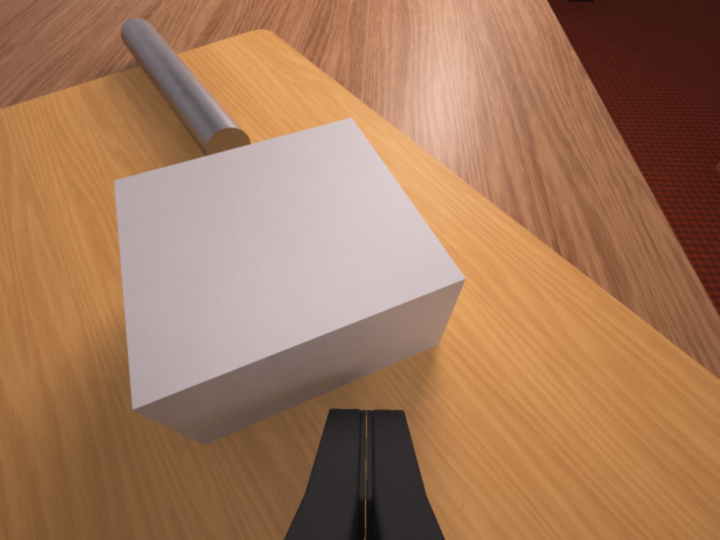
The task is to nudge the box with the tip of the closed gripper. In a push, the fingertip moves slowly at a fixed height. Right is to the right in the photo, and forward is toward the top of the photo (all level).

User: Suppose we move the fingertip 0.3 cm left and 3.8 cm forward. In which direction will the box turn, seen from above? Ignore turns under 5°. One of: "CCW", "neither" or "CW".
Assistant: CCW

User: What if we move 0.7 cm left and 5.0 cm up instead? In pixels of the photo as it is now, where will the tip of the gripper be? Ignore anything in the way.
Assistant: [324, 380]
